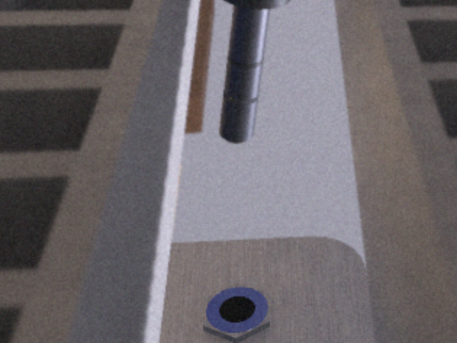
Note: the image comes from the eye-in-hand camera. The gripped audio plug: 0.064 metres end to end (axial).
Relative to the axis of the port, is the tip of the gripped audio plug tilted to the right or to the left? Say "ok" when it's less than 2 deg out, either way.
left

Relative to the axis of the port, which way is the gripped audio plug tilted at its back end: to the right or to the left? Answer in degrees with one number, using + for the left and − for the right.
-6

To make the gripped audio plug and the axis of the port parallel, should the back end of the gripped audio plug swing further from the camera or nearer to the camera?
further

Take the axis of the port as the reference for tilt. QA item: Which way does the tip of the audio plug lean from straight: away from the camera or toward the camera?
The tip leans 2° away from the camera.

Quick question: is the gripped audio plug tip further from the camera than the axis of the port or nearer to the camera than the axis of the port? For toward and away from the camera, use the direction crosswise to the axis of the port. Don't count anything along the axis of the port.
further

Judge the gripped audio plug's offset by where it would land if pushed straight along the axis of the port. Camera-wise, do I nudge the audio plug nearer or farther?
nearer

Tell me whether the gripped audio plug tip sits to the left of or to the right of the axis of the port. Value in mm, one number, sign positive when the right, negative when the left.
0.1

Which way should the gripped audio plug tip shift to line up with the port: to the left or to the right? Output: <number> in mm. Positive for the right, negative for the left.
-0.1
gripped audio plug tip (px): (235, 136)
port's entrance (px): (237, 309)
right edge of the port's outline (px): (255, 307)
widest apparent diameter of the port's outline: 36 px
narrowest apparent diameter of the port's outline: 26 px
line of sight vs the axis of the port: 46 deg
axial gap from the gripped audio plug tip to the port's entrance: 37.0 mm
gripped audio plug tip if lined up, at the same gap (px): (235, 148)
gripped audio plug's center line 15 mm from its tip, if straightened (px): (235, 65)
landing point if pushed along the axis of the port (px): (237, 294)
